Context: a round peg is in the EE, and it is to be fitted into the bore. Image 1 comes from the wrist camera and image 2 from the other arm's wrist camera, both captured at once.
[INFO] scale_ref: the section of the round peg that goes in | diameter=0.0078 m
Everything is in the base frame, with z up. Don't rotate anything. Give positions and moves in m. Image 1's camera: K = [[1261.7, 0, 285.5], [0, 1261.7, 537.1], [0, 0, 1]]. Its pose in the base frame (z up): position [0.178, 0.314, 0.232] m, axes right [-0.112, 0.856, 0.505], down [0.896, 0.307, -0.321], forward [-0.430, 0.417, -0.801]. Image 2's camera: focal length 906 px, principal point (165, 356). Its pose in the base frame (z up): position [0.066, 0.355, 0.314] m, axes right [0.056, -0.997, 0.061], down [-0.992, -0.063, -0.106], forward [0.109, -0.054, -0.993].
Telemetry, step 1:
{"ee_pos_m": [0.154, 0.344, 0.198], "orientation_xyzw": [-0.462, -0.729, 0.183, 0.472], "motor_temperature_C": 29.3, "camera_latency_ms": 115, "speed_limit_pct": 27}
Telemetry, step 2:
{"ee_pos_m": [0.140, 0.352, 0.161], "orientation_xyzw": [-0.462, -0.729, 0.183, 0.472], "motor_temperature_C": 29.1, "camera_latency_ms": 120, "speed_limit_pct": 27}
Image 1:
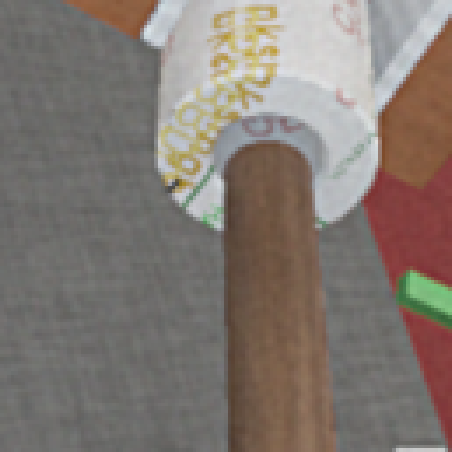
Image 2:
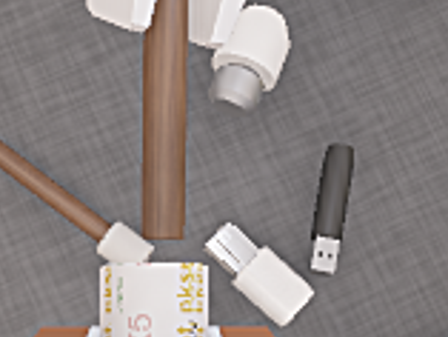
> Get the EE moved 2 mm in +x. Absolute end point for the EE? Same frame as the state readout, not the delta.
[0.142, 0.352, 0.161]
